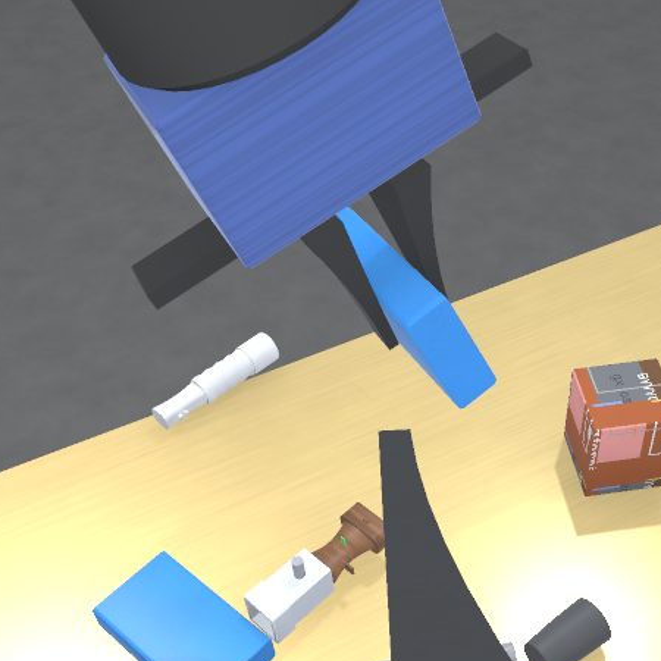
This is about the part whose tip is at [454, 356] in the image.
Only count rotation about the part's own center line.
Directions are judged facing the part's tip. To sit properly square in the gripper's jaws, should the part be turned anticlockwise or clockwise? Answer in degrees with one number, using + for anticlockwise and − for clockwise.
-4.7
